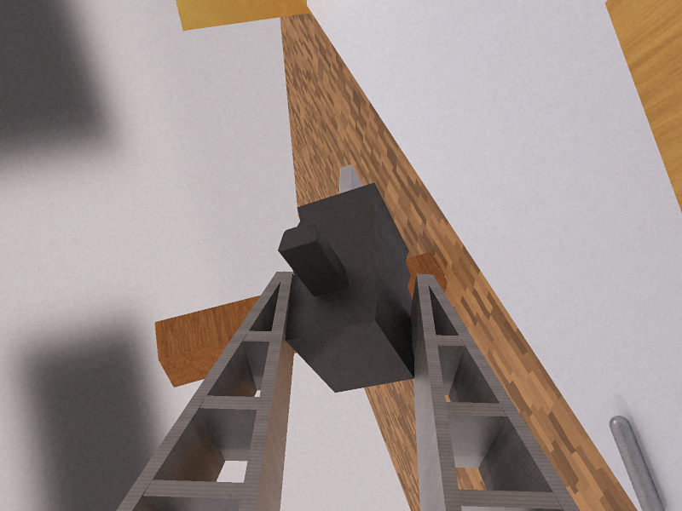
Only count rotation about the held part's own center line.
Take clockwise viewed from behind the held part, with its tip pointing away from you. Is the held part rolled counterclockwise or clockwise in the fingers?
Counterclockwise
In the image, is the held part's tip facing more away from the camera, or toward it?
Away
